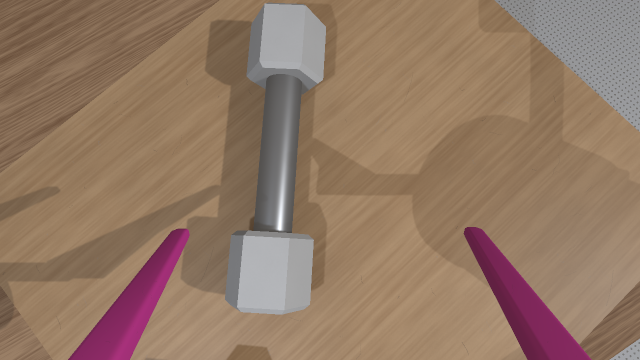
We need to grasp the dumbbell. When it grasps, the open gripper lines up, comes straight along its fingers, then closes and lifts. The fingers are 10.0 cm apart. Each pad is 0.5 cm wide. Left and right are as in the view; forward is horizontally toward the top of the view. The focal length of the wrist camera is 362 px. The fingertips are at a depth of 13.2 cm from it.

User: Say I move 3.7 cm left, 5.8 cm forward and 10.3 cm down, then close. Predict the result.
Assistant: It's held firmly, and lifts cleanly.

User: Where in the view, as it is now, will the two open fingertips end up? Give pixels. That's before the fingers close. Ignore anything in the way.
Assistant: (196, 149) and (344, 147)

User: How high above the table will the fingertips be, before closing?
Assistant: 1.5 cm

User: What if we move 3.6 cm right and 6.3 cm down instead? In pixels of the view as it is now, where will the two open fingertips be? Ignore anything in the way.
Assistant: (300, 235) and (488, 234)

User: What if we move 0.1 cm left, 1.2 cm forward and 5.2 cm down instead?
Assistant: (226, 212) and (421, 210)

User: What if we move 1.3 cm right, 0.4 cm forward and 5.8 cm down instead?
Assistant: (254, 227) and (446, 226)

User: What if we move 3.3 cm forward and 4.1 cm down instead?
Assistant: (224, 167) and (427, 165)

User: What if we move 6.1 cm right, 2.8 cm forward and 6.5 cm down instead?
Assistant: (346, 185) and (529, 183)

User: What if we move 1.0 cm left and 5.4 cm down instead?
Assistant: (209, 235) and (405, 234)

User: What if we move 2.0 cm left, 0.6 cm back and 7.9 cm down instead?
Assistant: (205, 247) and (378, 246)

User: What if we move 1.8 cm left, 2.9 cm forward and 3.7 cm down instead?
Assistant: (184, 173) and (392, 171)
